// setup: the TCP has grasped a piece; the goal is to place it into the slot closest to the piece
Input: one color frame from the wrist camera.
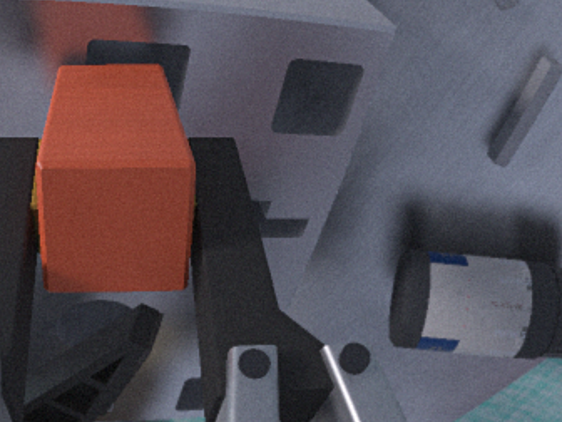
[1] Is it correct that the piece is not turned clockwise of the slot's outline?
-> Yes
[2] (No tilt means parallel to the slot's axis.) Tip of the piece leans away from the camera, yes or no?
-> Yes
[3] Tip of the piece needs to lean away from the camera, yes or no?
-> No
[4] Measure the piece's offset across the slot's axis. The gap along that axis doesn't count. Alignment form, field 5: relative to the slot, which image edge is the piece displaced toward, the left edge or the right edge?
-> Left edge
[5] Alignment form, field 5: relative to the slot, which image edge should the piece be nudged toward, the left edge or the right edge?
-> Right edge
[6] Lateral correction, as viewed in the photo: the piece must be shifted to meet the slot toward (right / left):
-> Right
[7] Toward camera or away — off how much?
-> 1.9 mm away from the camera.
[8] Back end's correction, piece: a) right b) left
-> a
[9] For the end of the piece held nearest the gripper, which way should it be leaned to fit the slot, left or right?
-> right
